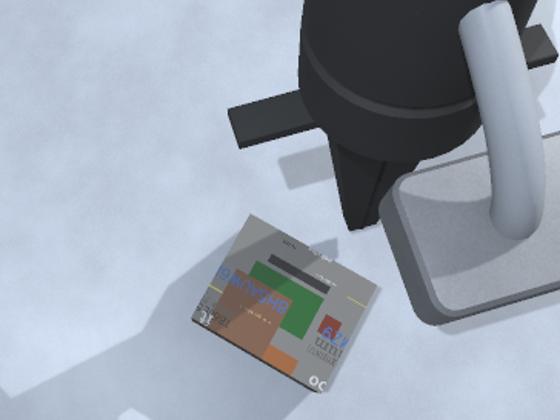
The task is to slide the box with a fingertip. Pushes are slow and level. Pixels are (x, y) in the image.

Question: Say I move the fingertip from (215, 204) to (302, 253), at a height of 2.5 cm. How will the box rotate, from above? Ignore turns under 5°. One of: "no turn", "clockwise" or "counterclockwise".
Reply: clockwise
